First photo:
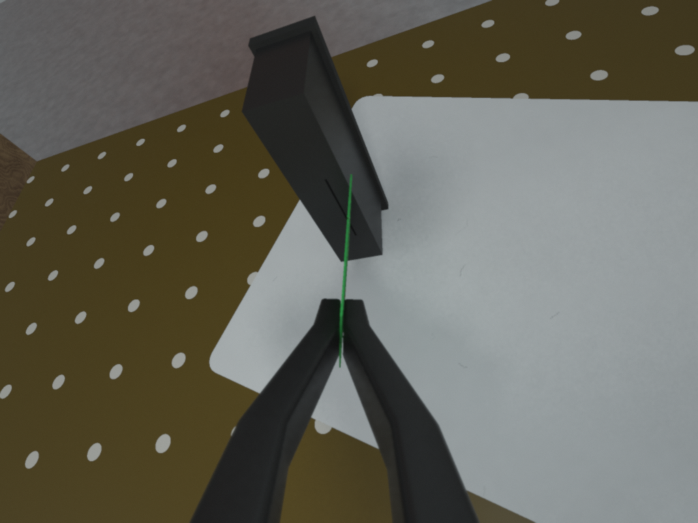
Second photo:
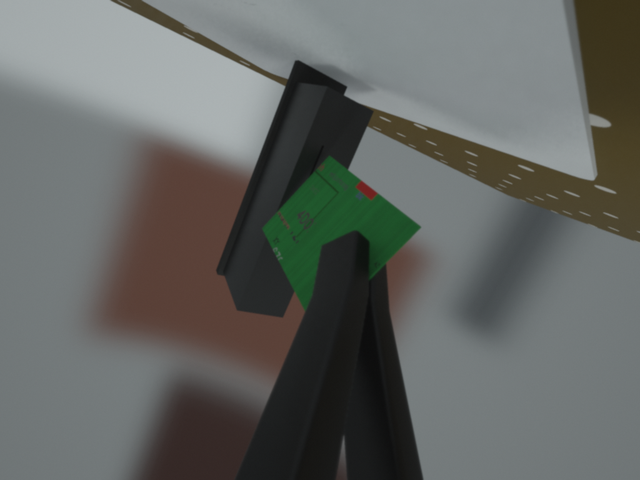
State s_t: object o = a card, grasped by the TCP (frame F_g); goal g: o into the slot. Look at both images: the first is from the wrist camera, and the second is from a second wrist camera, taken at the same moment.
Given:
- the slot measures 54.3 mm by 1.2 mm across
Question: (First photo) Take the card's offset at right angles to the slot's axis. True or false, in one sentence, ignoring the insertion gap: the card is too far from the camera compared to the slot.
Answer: False, it is not too far from the camera.

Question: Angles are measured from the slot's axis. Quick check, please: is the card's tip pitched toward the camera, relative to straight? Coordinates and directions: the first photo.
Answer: No

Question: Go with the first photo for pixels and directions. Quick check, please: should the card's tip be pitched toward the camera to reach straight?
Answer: Yes

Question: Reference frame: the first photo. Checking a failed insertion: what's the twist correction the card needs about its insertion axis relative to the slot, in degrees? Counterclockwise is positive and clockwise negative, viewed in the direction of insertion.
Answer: 20°

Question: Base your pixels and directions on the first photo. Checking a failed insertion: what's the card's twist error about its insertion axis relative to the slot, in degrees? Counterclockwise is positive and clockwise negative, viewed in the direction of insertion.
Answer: -20°

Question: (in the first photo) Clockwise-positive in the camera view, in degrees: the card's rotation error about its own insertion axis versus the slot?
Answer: 20°

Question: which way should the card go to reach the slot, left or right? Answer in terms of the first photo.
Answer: left

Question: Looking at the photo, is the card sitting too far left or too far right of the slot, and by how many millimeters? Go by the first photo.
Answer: Too far right, 4.5 mm

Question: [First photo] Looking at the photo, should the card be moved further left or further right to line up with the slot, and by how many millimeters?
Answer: Further left, 4.5 mm

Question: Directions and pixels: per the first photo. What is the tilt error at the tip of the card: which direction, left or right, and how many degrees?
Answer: Right, 2°

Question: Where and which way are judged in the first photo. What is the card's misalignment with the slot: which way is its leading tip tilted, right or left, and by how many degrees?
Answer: Right, 2 degrees

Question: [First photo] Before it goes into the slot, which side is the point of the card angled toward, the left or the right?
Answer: It's angled toward the right.
